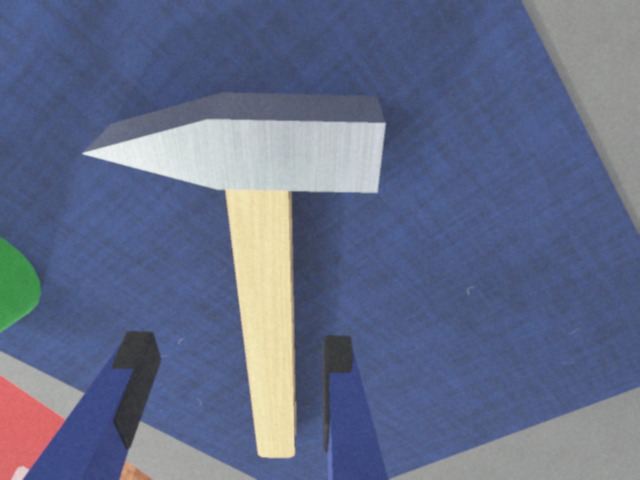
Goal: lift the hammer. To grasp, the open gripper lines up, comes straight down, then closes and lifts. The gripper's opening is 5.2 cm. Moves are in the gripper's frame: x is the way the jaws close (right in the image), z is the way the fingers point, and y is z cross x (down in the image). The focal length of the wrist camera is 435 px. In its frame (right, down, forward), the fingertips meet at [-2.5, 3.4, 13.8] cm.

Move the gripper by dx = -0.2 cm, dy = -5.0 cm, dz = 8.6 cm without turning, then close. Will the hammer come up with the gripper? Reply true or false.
false

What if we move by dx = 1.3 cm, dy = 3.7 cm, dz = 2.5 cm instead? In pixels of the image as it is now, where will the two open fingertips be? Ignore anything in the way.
[225, 357] and [351, 360]

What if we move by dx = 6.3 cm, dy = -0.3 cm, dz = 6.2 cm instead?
[348, 229] and [468, 232]
